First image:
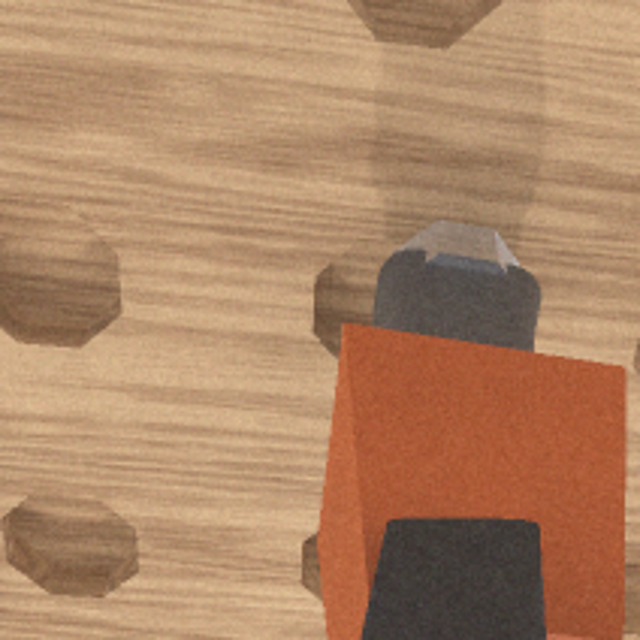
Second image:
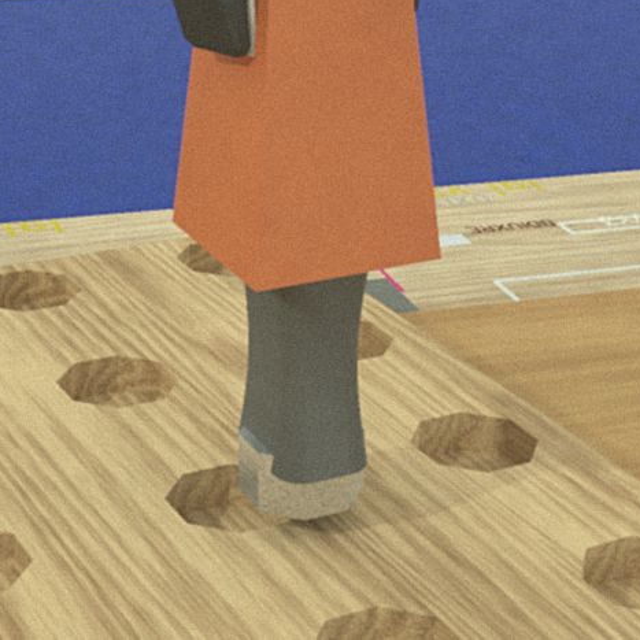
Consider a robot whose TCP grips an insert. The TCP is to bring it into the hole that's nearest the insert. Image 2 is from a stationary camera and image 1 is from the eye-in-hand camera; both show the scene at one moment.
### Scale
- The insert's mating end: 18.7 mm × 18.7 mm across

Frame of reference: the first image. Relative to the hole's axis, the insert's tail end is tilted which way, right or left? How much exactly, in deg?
left, 0.9°
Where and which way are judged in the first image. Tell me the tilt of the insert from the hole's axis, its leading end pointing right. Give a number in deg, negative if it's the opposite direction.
+0.9
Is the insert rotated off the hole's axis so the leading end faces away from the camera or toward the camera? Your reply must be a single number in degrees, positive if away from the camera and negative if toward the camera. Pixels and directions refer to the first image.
-1.4
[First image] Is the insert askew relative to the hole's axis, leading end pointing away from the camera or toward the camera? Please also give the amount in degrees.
toward, 1.4°
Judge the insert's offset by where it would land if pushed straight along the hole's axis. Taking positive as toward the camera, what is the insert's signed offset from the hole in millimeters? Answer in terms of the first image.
+6.1 mm
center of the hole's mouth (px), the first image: [387, 312]
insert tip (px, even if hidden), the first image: [455, 284]
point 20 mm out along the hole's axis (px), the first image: [387, 381]
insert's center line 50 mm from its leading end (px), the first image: [465, 492]
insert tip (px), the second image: [301, 490]
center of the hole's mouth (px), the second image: [234, 497]
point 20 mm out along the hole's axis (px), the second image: [237, 387]
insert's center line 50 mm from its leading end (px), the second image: [303, 198]
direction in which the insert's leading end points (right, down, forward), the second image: [0.00, 0.93, 0.37]
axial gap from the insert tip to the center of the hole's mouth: 4.1 mm
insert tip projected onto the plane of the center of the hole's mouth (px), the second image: [300, 512]
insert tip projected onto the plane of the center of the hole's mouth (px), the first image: [454, 271]
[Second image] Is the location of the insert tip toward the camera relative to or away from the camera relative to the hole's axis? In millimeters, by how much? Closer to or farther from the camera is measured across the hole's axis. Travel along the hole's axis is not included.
toward, 4.3 mm
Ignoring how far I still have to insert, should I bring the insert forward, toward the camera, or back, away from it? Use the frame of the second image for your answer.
I should bring it back.
